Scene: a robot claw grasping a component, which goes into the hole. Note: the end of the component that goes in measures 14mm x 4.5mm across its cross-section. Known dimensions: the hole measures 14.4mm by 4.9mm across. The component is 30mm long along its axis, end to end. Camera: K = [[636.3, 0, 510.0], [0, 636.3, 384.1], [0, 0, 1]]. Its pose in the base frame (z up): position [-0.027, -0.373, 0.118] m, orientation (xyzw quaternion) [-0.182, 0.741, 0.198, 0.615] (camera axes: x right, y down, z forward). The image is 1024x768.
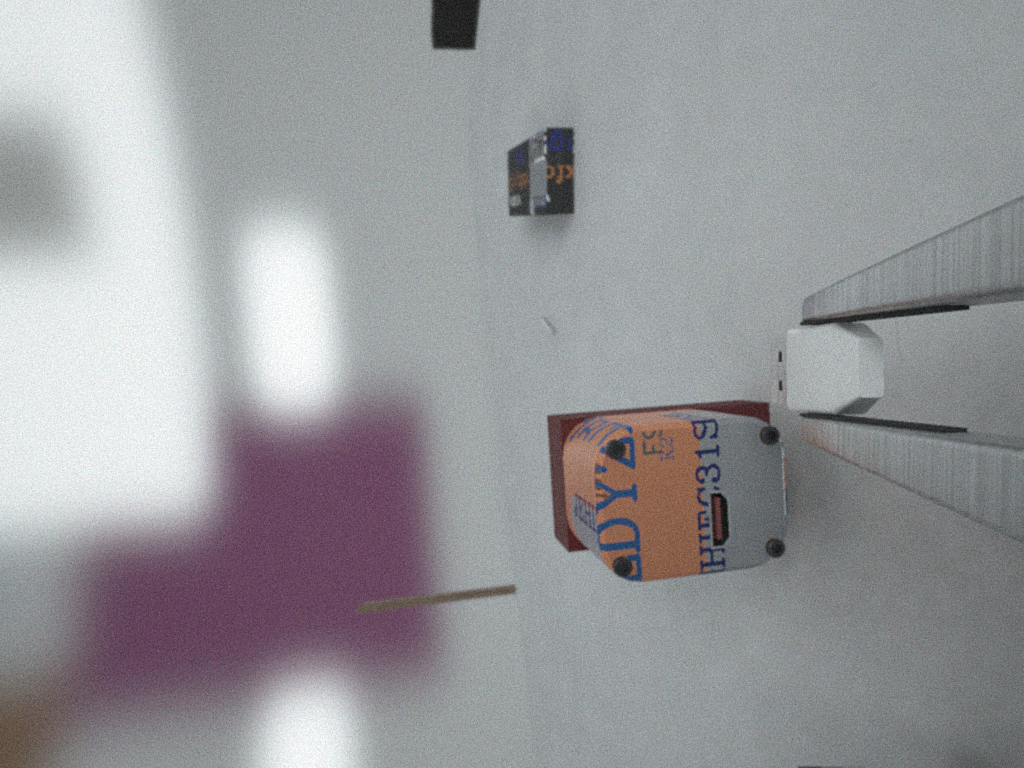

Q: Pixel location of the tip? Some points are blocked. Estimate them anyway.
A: (780, 371)

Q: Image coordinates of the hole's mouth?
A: (720, 519)

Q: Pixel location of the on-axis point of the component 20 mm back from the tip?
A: (834, 369)

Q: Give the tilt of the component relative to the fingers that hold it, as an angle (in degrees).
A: 4

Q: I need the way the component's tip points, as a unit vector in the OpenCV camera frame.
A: [-0.10, 0.00, 1.00]

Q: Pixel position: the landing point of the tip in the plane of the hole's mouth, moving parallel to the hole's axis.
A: (715, 371)

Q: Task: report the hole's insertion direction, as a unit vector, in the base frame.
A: [0.87, 0.49, 0.00]

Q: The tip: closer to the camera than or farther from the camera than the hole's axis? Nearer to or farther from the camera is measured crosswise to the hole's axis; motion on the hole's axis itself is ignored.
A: Closer

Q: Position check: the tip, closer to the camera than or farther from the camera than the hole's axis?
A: Closer

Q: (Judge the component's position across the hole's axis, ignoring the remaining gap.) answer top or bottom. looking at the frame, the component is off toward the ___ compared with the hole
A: top

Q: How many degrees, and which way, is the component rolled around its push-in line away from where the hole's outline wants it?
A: 4° clockwise.

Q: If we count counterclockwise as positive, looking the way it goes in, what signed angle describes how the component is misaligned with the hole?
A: -4°

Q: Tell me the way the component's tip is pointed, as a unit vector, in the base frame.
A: [0.85, 0.52, -0.07]

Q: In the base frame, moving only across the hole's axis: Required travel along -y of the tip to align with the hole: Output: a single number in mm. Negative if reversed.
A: -34.6

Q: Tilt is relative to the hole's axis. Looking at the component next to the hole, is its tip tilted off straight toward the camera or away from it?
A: Its tip is tilted off away from the camera.

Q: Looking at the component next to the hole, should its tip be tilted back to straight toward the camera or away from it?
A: Its tip should be tilted back toward the camera.
